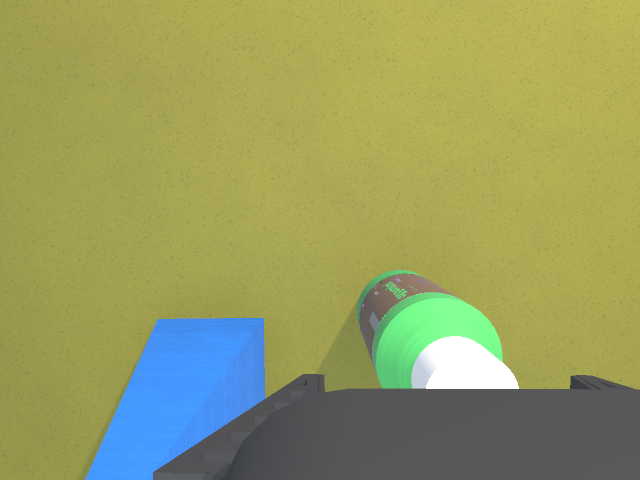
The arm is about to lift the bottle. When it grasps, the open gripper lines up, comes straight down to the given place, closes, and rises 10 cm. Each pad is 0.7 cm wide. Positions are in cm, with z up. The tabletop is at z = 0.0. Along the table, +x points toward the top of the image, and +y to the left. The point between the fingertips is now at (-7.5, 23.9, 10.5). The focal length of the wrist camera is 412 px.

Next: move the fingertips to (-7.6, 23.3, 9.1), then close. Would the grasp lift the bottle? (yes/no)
yes

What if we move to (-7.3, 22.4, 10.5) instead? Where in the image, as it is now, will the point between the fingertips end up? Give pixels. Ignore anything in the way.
(498, 381)

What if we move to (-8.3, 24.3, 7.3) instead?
(408, 370)

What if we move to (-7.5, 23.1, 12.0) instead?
(496, 410)
